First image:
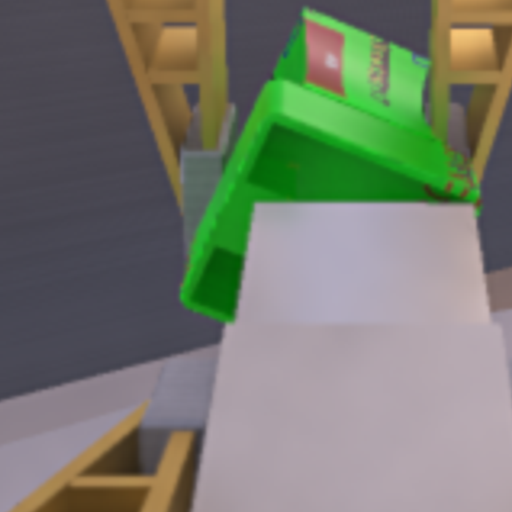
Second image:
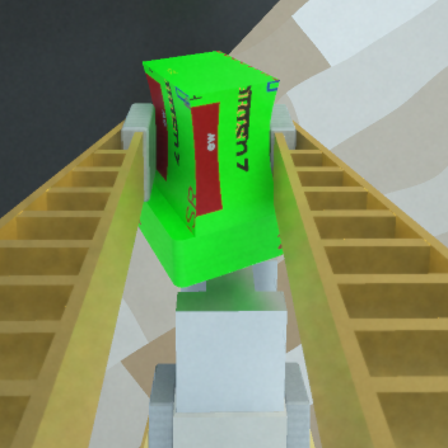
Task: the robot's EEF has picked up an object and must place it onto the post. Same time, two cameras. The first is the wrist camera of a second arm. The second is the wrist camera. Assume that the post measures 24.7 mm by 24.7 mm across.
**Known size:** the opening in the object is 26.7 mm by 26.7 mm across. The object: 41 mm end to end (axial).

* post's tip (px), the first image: (364, 298)
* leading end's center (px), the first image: (330, 252)
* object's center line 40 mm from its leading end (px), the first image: (326, 122)
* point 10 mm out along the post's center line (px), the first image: (364, 256)
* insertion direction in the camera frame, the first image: [0.01, 0.40, -0.92]
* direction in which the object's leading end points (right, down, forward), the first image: [0.05, 0.40, -0.92]
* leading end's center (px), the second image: (212, 236)
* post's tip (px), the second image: (229, 275)
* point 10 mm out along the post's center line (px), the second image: (230, 238)
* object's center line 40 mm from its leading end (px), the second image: (206, 75)
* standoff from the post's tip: 10.8 mm
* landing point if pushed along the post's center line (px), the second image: (212, 276)
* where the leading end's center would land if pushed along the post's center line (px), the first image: (327, 296)
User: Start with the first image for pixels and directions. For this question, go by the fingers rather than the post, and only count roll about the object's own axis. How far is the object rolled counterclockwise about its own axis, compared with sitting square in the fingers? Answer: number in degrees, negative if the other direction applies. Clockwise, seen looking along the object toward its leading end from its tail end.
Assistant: 25
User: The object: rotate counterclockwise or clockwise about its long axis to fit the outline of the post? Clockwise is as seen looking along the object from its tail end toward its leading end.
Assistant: clockwise
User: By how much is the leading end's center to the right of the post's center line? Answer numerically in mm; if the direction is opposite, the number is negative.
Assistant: -4.3
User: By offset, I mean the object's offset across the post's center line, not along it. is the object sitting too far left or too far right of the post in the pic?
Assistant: too far left
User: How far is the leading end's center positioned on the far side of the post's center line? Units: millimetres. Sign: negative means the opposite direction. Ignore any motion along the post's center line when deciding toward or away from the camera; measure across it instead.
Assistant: 0.0
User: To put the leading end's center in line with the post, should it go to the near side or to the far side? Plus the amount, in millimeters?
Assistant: 0.0 mm
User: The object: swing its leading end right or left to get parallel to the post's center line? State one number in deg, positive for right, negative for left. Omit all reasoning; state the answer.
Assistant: -2
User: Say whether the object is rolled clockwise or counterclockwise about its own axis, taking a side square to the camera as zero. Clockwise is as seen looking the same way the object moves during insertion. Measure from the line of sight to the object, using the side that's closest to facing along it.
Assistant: counterclockwise
